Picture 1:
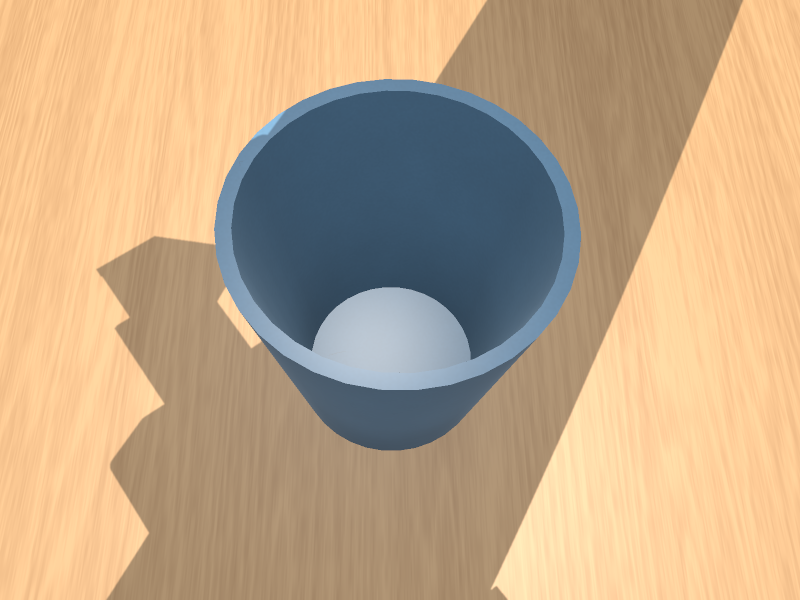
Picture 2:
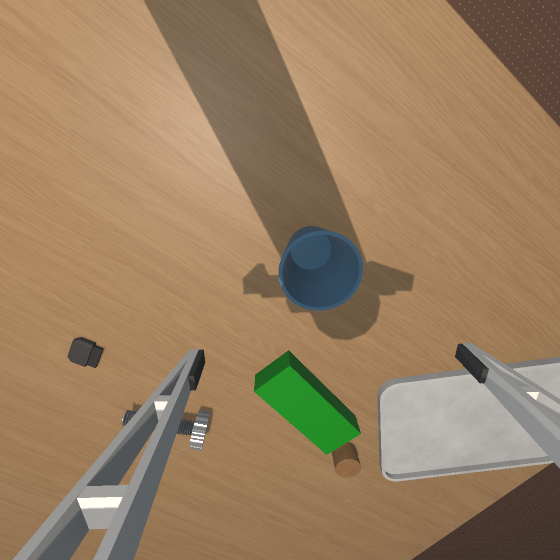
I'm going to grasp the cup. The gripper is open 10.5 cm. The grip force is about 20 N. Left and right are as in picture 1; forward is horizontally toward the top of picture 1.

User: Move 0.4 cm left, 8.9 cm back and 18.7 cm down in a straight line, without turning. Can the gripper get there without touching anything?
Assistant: No
